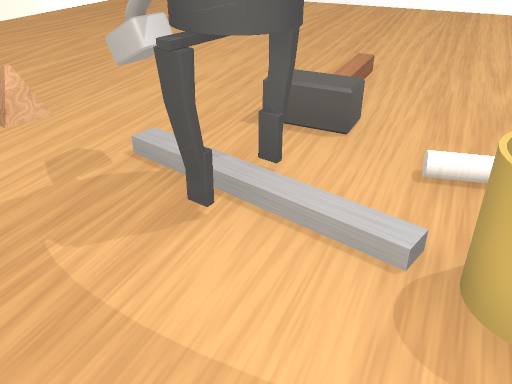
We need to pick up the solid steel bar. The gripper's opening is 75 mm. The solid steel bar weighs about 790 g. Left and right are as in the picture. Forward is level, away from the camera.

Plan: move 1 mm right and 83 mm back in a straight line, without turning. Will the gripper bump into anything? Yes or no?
Yes
